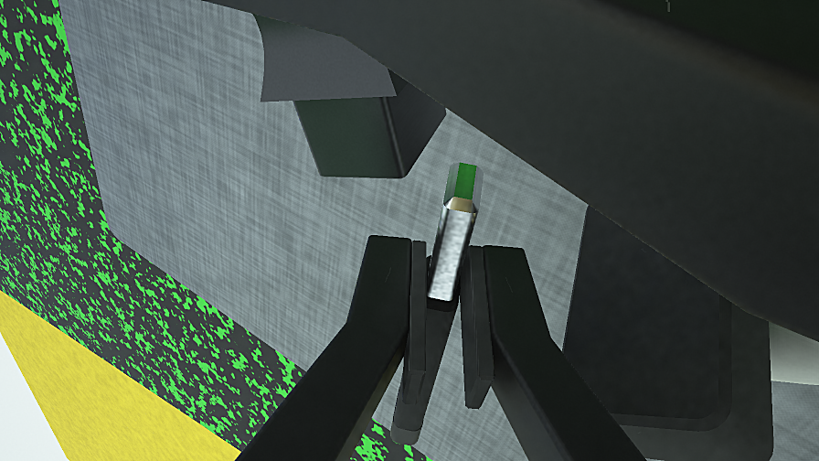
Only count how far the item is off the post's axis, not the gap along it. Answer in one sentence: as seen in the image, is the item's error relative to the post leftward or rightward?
Its error is leftward.
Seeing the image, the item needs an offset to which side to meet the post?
The right
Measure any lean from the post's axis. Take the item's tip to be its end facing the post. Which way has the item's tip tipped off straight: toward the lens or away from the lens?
Toward the lens, by 9°.
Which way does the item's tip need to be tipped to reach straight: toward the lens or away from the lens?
Away from the lens, by 9°.
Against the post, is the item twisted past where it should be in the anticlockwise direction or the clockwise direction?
clockwise
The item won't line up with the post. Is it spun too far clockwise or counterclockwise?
It's spun 10° too far clockwise.
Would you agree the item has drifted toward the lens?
No
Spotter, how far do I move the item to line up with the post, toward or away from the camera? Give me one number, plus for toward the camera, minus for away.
+1.7 mm
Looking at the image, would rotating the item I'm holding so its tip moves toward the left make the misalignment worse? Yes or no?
No
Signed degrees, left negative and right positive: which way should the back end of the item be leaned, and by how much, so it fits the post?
+19°
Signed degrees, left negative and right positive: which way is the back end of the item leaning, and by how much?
-19°
